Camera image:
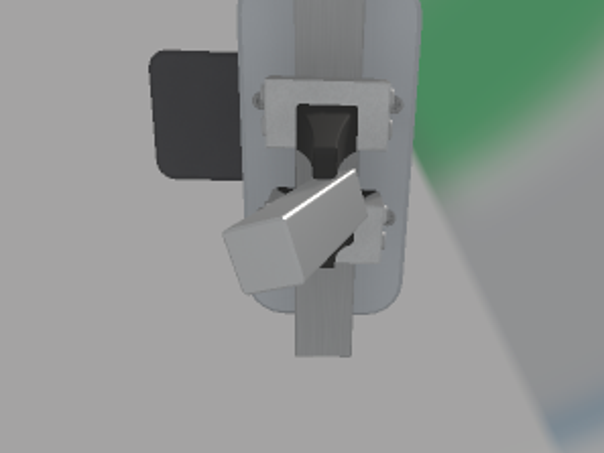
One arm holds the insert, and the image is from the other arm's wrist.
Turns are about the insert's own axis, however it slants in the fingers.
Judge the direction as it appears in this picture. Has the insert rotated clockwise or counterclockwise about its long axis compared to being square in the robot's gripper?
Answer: Counterclockwise
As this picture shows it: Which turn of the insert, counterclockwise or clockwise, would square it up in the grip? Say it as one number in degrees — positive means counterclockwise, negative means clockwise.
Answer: -18.6
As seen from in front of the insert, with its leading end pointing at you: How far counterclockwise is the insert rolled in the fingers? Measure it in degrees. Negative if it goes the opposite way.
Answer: 18.6
